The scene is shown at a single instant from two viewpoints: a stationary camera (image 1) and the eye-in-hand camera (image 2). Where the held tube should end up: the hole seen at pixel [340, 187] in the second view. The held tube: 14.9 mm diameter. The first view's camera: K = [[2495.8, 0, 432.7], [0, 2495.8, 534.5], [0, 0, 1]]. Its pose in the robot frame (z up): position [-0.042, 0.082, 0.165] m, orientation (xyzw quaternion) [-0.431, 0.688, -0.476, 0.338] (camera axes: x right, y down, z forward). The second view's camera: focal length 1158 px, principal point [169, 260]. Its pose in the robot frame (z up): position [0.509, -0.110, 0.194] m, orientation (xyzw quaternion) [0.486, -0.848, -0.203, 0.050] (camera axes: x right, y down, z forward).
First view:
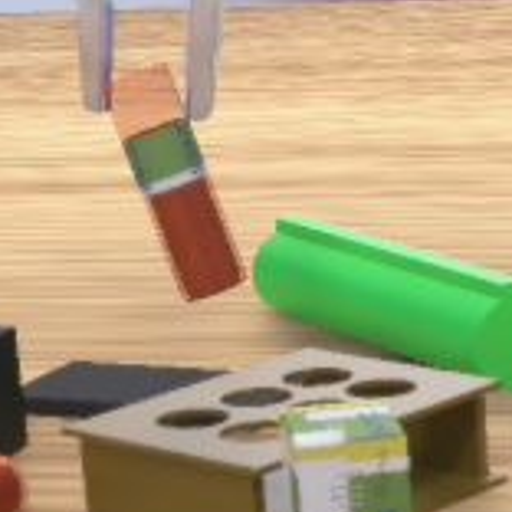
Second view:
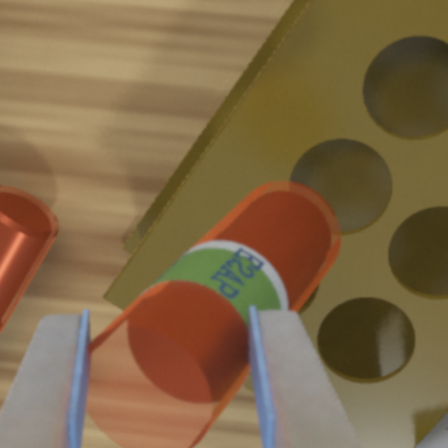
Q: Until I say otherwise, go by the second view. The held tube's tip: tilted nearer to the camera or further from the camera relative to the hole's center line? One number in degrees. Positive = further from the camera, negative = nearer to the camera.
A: 1
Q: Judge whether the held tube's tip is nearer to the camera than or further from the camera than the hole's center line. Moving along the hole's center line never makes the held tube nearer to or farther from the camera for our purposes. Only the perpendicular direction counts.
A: nearer
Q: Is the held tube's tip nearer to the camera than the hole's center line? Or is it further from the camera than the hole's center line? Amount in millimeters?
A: nearer, 2 mm
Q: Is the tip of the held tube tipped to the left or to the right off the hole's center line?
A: right
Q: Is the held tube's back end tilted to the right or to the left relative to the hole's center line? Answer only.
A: left
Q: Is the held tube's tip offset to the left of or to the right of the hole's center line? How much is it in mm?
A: left, 7 mm
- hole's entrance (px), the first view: [256, 397]
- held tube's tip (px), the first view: [215, 289]
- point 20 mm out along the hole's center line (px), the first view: [249, 306]
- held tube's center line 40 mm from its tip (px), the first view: [147, 112]
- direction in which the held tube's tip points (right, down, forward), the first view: [0.34, 0.91, 0.26]
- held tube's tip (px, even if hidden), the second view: [289, 230]
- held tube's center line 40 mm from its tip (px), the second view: [175, 357]
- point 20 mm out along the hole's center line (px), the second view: [343, 236]
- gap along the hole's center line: 23 mm
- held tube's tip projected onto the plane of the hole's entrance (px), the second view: [292, 174]
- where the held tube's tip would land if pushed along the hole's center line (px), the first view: [224, 395]
